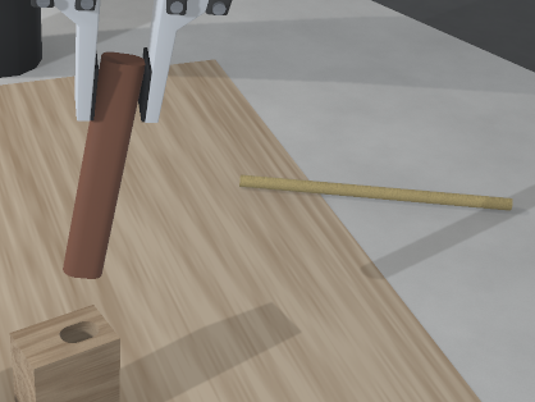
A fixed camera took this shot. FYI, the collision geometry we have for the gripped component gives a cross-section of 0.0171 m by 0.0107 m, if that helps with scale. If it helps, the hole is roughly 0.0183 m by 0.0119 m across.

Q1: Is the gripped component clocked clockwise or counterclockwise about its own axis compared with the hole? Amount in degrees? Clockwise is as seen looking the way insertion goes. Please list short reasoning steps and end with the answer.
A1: Across its leading end, its midline runs from (63, 269) to (101, 272)
Matched to the hole, that would run from (64, 273) to (99, 268)
So it's rolled about 23° clockwise
Answer: 23° clockwise
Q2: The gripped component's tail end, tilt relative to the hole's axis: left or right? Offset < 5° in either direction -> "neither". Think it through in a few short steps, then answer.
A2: Leading end at (82, 271)
50 mm back along its center line: (102, 170)
If it were straight, that would be at (80, 172)
The difference has a component of 21.5 px right
At about 2.5 px/mm, that's 21.5 / 2.5 = 8.6 mm
Its tail end leans asin(8.6 / 50) = 10° that way, so its leading end points left
Answer: right
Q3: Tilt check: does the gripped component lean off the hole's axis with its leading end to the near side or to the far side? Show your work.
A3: If it were straight, the gripped component would be seen about 52° from end-on
It's seen about 55° from end-on
Its tail end leans 55 - 52 = 3° to the far side, so its leading end points to the near side
Answer: near side
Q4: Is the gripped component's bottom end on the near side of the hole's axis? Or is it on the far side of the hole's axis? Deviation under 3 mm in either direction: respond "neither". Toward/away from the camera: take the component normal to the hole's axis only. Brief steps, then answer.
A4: Leading end at (82, 271), hole at (79, 332)
Gap along the axis ≈ 34.4 mm
Pushed straight in, it lands at (83, 331)
Its miss has a component of 1.0 px to the far side
Scale that way ≈ 1.49 px/mm
Offset = 1.0 / 1.49 = 0.7 mm
Answer: neither
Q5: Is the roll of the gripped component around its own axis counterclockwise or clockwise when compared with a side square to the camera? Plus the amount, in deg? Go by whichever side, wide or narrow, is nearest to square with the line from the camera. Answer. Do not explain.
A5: 10° counterclockwise
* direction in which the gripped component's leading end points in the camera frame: [-0.18, 0.82, 0.54]
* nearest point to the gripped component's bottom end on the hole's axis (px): (78, 272)
